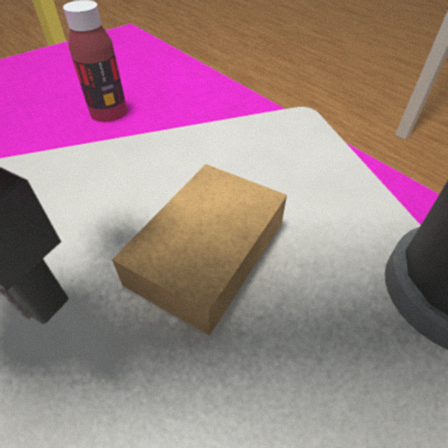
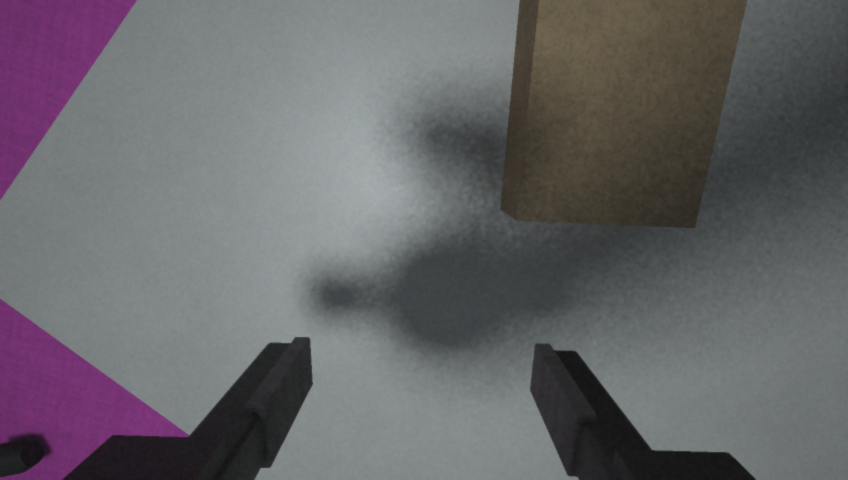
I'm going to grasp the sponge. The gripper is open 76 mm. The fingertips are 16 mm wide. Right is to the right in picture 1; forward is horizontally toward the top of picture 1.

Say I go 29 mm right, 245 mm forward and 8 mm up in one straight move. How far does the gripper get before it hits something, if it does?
About 194 mm
